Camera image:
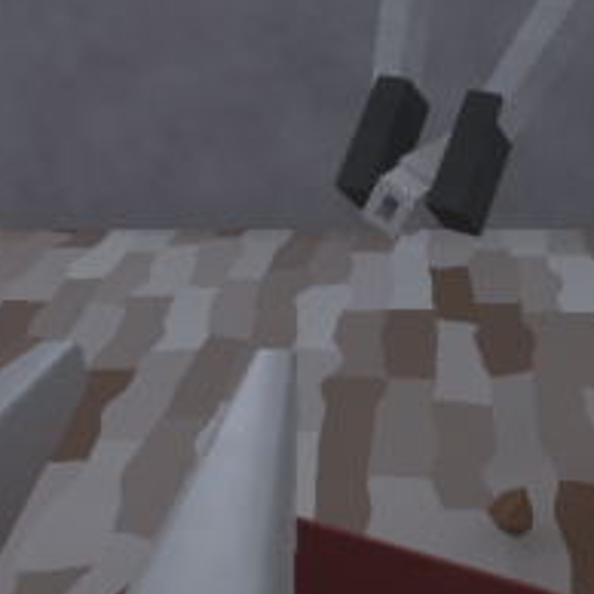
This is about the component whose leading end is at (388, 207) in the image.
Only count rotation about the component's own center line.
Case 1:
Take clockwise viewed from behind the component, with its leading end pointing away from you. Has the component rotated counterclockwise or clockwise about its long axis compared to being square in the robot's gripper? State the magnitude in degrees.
23.6° counterclockwise
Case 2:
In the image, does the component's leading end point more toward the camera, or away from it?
Toward
